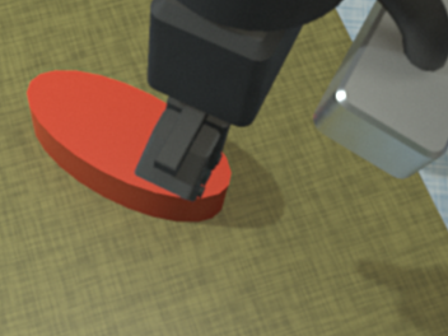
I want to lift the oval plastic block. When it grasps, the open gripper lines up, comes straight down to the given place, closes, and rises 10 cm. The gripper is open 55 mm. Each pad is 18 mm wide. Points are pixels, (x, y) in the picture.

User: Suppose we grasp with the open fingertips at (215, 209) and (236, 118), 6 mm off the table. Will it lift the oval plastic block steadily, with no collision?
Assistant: No
